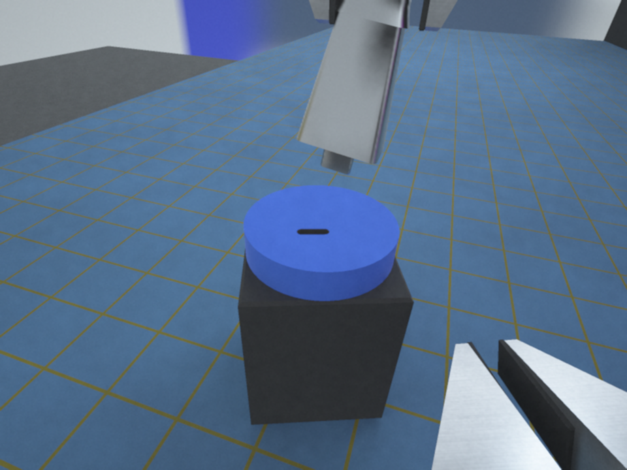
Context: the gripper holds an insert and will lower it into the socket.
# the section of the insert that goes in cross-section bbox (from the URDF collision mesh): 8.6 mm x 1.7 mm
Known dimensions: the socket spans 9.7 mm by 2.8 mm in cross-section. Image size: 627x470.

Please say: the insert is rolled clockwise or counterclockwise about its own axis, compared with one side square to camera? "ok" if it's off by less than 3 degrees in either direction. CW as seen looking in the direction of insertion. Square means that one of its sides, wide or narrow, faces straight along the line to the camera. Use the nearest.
clockwise
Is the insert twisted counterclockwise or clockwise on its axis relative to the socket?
clockwise
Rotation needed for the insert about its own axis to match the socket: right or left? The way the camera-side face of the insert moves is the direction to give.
right
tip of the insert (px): (334, 169)
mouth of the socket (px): (313, 231)
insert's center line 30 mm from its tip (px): (364, 51)
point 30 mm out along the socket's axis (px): (317, 136)
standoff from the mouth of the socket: 21 mm
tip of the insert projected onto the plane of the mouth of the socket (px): (330, 231)
